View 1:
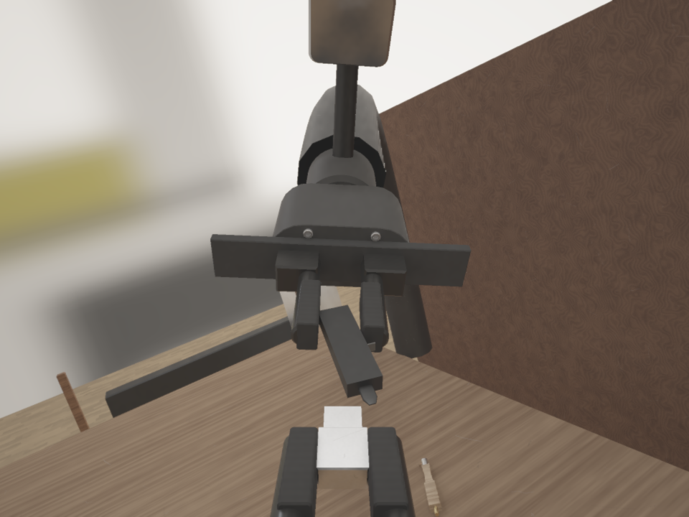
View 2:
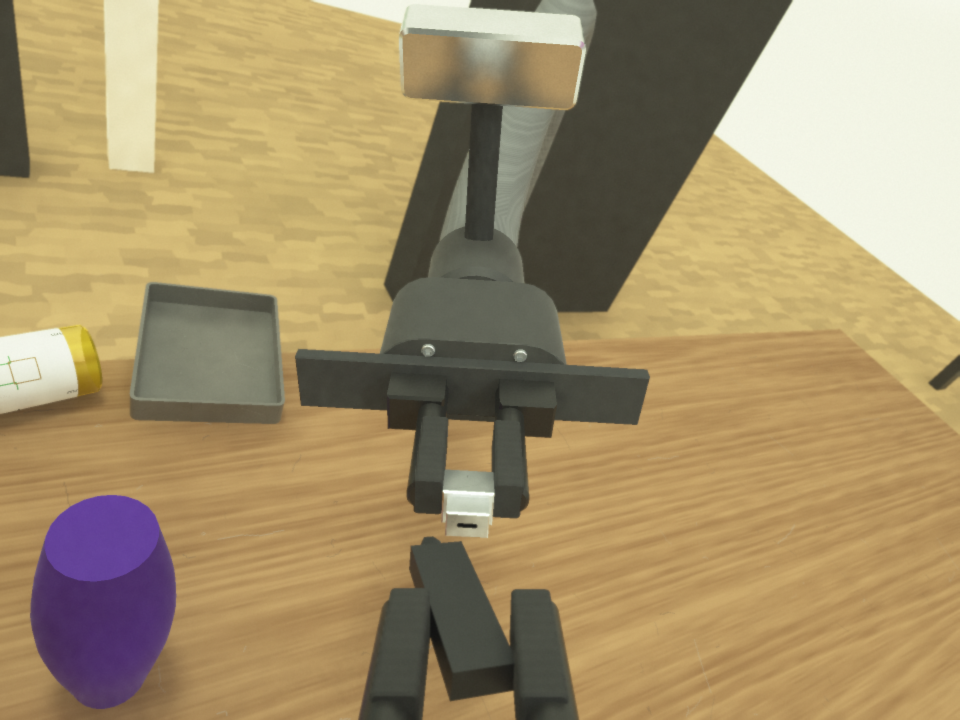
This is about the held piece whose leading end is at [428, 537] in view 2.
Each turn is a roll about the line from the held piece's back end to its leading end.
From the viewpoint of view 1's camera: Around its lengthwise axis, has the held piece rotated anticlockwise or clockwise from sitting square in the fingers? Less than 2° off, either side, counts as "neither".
anticlockwise
